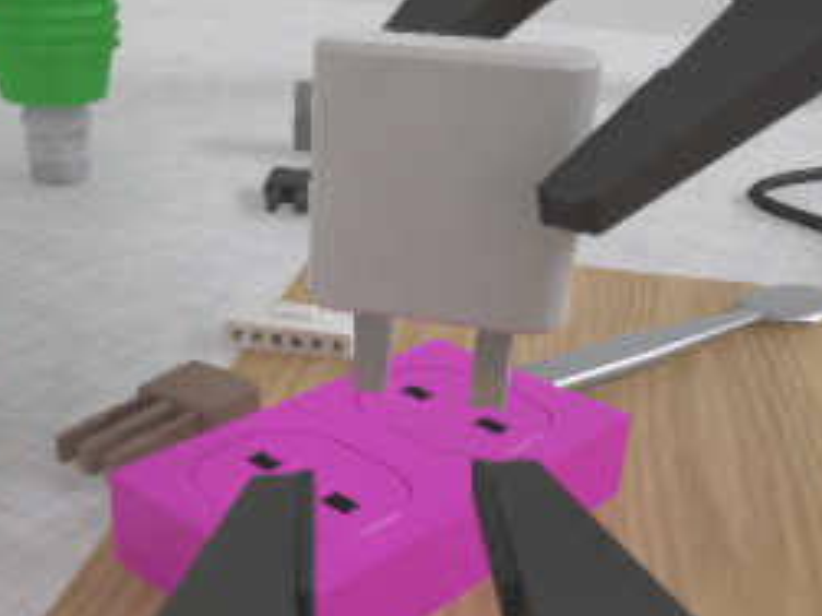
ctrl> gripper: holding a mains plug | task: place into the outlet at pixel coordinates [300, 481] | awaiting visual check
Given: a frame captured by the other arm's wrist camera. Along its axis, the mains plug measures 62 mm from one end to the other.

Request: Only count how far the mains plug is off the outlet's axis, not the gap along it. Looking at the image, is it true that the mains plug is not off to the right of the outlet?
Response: No
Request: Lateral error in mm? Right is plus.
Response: 24 mm
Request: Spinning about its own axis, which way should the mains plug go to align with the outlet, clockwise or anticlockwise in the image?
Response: It should go clockwise.
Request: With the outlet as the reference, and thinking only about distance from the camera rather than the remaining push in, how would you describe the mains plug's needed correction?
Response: Further from the camera
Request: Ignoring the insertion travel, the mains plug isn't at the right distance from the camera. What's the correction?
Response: Move it farther from the camera.
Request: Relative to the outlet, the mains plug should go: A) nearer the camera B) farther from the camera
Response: B
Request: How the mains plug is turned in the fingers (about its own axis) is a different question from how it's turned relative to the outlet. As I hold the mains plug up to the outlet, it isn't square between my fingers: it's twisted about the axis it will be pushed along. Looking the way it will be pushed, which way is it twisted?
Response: Counterclockwise
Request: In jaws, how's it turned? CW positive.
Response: -30°
